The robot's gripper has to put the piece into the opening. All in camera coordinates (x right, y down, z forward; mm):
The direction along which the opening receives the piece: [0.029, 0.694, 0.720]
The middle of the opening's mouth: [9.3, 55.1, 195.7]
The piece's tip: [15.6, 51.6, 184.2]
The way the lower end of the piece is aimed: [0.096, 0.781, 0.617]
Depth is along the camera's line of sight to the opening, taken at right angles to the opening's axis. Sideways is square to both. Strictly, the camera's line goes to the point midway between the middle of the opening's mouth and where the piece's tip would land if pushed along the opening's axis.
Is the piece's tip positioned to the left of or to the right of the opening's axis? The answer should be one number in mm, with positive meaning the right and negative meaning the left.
7.0

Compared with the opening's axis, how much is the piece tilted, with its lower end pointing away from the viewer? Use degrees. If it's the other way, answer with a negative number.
-7

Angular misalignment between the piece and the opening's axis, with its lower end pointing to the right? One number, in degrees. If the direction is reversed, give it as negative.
4

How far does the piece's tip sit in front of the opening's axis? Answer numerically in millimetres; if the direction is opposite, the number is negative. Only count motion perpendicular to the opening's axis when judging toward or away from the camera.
4.9
